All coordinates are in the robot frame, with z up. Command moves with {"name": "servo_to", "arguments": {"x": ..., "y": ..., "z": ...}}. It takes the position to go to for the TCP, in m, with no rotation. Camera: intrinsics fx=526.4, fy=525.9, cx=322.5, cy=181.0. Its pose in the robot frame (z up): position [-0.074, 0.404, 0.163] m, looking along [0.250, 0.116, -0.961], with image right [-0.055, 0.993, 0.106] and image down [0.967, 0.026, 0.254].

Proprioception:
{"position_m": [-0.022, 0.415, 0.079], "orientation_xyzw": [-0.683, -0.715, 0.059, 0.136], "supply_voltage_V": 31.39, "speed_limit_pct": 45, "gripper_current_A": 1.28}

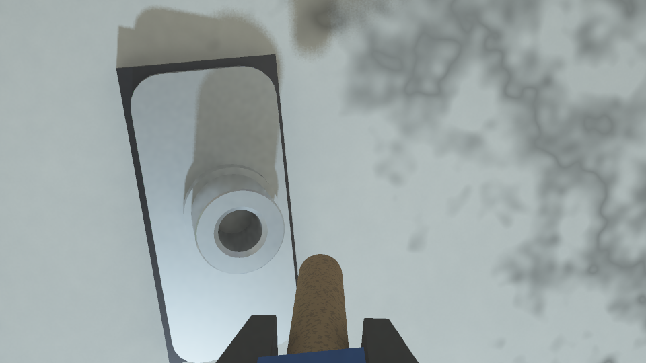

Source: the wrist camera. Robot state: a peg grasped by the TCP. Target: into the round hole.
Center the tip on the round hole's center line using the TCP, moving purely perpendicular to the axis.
{"name": "servo_to", "arguments": {"x": -0.030, "y": 0.397, "z": 0.082}}
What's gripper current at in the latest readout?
1.28 A
